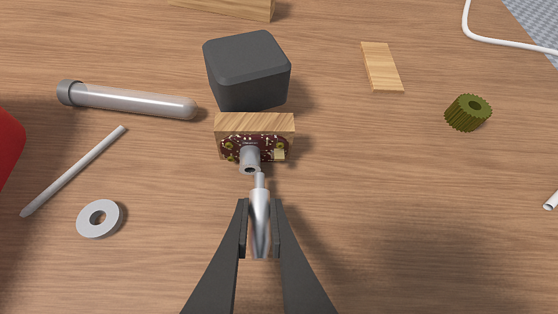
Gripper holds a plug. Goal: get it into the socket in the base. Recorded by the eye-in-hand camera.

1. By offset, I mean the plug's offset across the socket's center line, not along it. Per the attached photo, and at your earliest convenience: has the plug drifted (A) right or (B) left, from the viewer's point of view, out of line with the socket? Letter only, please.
A

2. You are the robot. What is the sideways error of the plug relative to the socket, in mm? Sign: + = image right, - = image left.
+5.1 mm

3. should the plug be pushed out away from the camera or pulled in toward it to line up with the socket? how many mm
pulled in toward the camera, 1.8 mm

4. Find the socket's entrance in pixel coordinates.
(249, 169)

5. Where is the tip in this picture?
(259, 173)

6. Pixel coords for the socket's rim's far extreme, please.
(250, 172)

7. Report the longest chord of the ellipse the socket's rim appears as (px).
11 px

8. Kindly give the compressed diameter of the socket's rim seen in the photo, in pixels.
5 px

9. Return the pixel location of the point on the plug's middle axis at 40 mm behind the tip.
(259, 251)

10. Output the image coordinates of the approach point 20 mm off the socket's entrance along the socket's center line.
(249, 206)

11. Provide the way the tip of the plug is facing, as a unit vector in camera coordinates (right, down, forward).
[-0.03, -0.85, 0.52]

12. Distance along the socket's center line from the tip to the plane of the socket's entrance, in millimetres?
1.0 mm

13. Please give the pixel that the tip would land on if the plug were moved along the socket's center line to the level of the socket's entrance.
(259, 171)
